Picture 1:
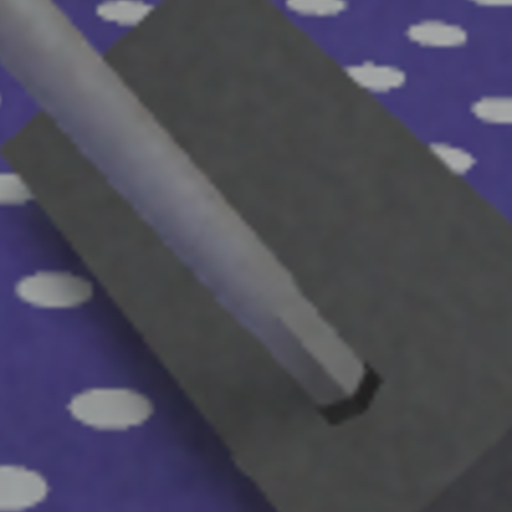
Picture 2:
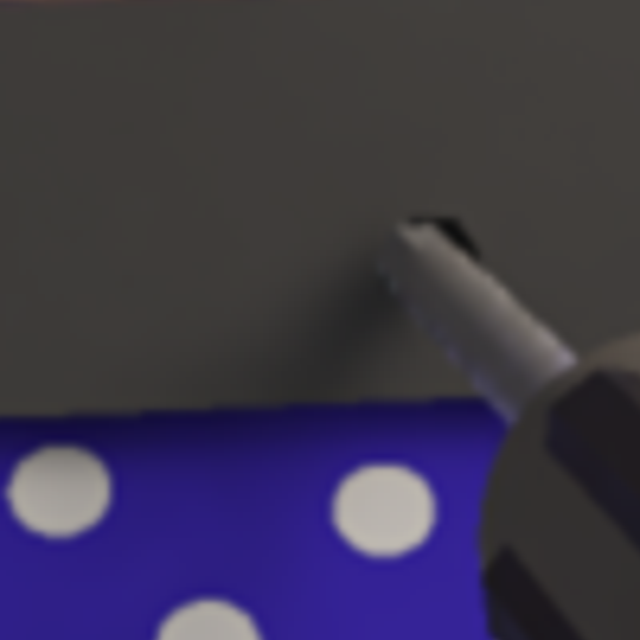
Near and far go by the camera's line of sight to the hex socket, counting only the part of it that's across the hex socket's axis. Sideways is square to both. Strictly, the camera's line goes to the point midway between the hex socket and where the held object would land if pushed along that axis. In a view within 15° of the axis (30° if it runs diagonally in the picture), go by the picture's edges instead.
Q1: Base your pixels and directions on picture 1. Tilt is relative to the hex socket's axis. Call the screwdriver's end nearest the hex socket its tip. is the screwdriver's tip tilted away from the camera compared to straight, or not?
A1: yes
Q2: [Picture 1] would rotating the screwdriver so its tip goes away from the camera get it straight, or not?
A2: no
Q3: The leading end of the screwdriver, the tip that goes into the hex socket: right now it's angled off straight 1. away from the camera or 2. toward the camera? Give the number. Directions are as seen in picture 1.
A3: 1
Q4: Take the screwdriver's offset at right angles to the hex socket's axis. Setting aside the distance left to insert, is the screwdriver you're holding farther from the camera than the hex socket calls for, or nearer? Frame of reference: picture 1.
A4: Farther
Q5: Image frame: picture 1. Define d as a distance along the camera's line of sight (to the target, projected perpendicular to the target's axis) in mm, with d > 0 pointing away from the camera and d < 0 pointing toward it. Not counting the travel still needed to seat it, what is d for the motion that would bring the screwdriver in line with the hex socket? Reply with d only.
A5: -1
